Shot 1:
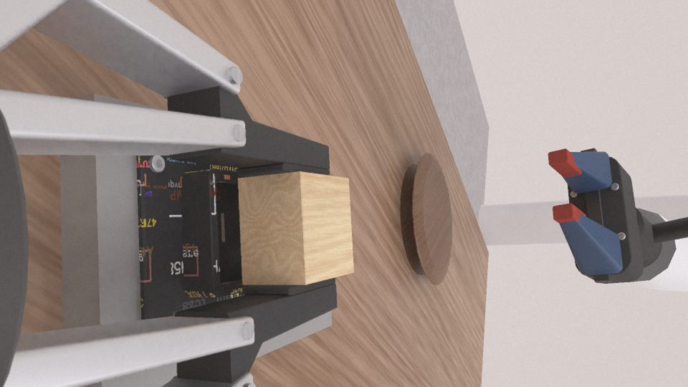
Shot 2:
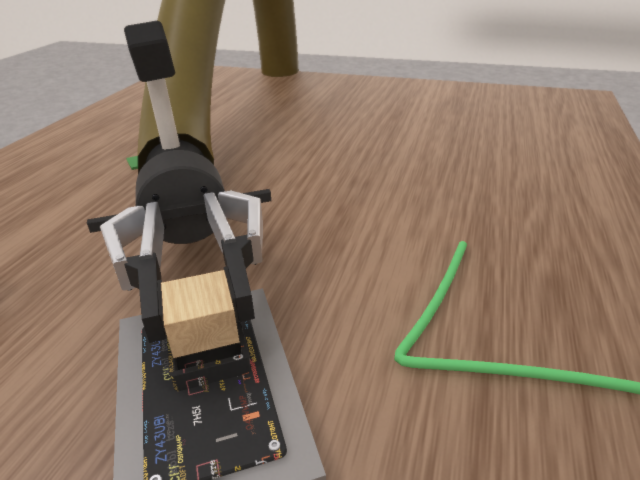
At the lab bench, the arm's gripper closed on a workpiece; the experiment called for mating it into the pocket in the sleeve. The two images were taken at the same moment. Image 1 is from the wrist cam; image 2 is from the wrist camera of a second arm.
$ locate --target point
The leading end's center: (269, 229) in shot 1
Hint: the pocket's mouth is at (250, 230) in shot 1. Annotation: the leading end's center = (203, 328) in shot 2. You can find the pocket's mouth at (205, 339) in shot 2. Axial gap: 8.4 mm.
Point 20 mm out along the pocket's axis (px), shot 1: (297, 228)
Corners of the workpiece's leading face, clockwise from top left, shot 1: (237, 178), (292, 183), (297, 273), (241, 284)
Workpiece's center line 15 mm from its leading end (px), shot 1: (305, 227)
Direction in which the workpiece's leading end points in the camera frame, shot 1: [-0.90, 0.08, 0.43]
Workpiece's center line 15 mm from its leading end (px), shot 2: (199, 308)
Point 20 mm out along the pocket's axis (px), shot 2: (199, 313)
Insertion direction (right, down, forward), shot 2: [0.02, 0.82, 0.57]
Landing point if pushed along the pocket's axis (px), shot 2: (205, 338)
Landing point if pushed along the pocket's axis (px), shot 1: (250, 230)
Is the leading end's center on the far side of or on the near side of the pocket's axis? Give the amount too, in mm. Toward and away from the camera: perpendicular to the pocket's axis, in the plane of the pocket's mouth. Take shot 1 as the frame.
0 mm
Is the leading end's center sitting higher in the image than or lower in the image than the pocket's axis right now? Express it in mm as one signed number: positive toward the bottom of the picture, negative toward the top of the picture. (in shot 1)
0
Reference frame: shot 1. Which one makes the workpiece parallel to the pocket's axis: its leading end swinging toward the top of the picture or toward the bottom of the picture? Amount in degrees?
0 degrees
